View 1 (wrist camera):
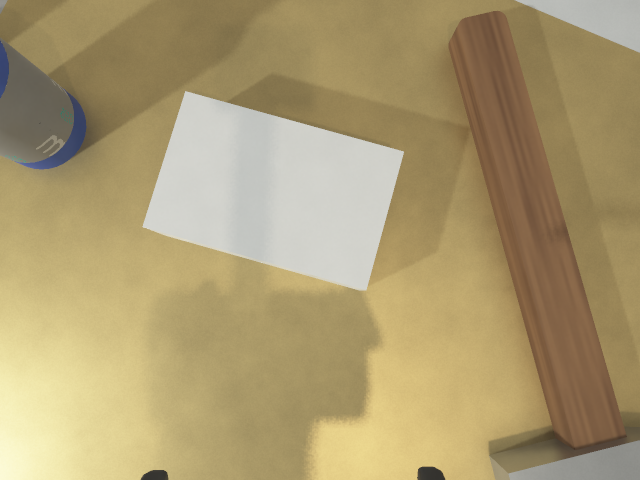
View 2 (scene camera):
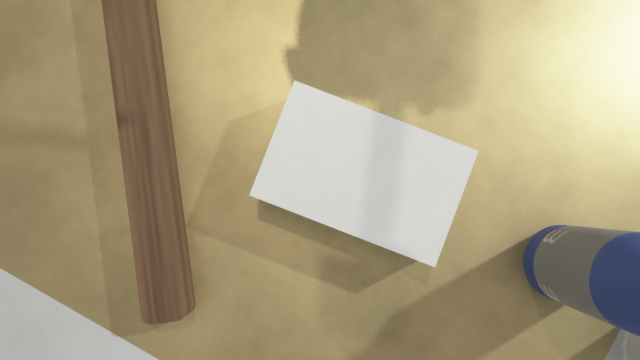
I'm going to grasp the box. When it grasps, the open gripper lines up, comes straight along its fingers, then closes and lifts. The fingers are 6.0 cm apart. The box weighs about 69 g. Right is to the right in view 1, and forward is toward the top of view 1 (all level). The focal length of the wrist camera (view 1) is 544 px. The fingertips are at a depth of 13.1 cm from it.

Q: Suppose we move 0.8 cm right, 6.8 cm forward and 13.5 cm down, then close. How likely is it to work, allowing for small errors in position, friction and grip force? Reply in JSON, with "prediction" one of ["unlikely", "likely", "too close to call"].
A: {"prediction": "unlikely"}

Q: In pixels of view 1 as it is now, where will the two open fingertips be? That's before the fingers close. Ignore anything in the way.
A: (261, 246) and (381, 244)

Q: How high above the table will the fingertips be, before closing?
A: 1.7 cm
